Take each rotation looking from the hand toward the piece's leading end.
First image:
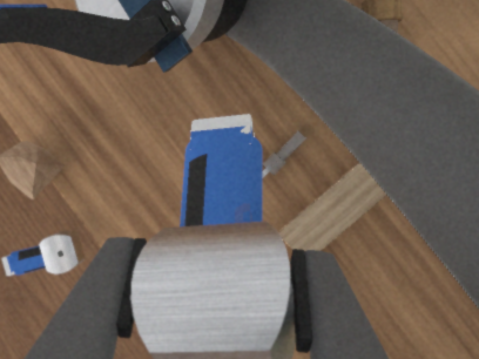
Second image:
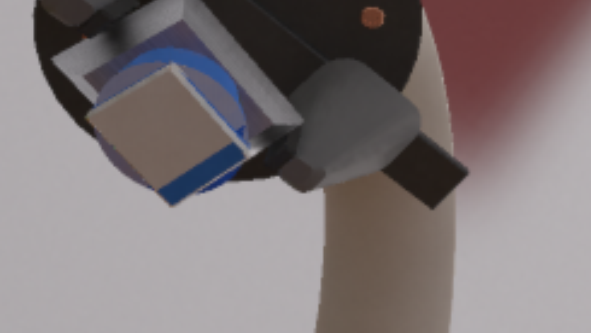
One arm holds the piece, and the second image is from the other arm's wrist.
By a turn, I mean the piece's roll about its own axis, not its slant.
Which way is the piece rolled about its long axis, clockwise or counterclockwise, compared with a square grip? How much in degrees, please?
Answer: 11° counterclockwise
